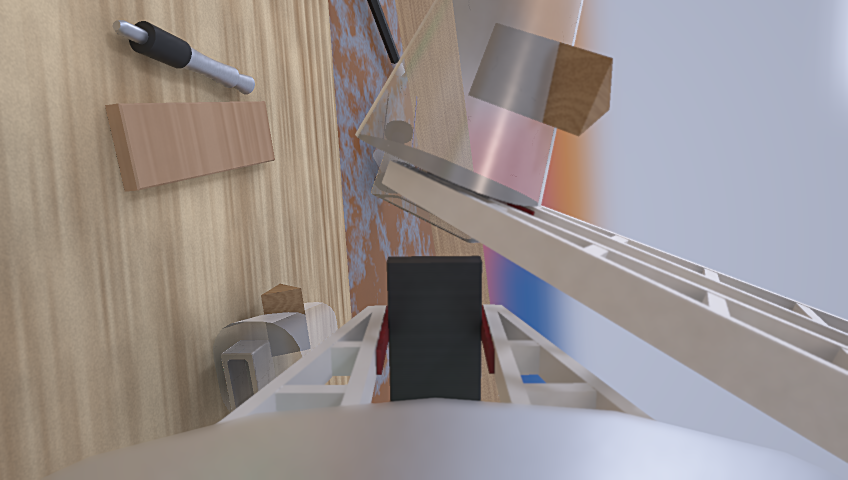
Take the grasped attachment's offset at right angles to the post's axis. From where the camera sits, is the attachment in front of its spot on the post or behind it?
behind
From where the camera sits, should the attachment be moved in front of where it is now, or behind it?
in front
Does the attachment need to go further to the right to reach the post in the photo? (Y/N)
Y
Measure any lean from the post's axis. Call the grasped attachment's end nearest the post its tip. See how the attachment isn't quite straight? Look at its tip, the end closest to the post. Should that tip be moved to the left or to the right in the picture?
Right
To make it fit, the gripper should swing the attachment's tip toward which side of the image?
Right
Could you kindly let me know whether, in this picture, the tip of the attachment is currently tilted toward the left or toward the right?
The tip is tilted toward the left.
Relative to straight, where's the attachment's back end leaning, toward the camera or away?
It's leaning toward the camera.
